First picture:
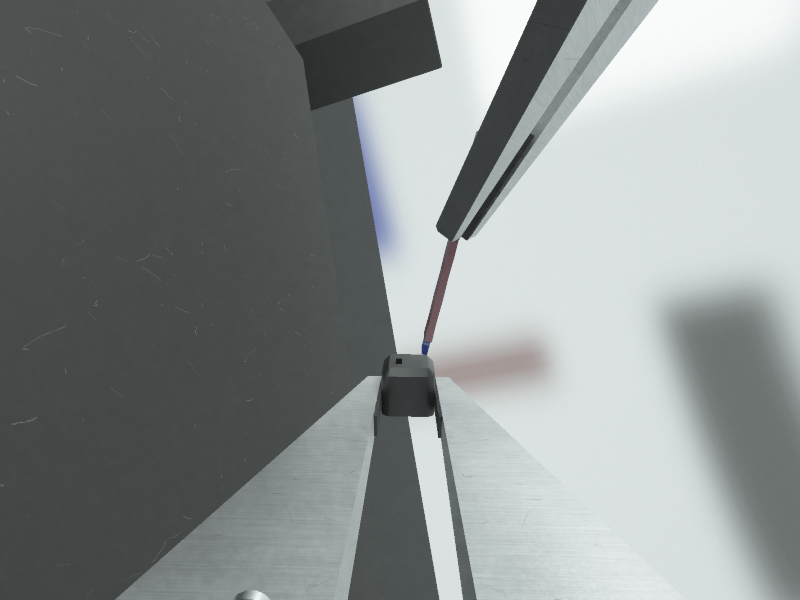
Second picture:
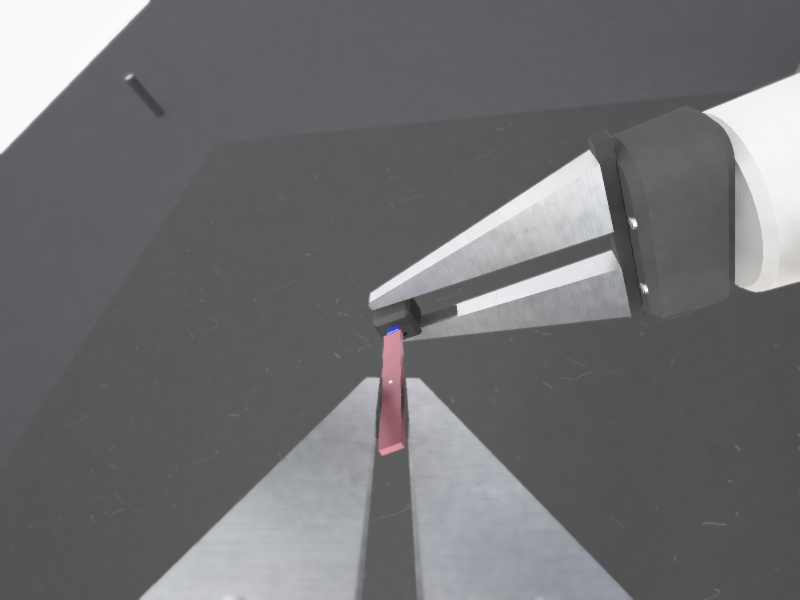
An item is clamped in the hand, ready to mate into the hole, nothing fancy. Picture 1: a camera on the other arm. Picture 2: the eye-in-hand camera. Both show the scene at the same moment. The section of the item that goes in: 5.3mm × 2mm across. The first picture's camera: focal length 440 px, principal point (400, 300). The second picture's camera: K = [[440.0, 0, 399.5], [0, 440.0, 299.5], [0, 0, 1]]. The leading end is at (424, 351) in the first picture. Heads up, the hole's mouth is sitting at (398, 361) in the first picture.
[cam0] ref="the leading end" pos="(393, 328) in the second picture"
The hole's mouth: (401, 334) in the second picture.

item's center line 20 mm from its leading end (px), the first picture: (438, 296)
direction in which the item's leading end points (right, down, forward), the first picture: [-0.22, 0.93, 0.30]
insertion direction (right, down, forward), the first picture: [-0.01, 0.98, 0.18]
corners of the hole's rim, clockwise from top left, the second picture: (395, 335), (406, 331), (408, 334), (397, 338)
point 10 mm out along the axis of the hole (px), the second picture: (401, 350)
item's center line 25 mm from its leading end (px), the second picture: (392, 360)
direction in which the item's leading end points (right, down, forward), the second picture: [0.00, -0.45, 0.89]
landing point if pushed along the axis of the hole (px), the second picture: (393, 323)
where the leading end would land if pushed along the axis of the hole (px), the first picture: (423, 361)
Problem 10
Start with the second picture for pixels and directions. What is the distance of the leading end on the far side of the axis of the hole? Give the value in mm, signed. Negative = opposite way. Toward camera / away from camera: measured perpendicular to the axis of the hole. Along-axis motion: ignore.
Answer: -7.5
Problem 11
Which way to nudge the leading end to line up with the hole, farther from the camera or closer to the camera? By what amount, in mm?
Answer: 7.5 mm farther
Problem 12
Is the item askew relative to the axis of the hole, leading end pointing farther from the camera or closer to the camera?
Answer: farther
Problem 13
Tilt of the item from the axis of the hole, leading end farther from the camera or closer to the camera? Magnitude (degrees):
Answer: 14 degrees farther
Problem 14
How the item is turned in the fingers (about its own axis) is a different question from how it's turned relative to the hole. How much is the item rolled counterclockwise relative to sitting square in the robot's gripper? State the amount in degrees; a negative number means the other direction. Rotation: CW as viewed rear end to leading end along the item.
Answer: 27
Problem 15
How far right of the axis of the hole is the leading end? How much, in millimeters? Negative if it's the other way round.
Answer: -3.9
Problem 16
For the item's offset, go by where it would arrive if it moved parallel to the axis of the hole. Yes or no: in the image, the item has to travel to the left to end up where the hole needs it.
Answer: No
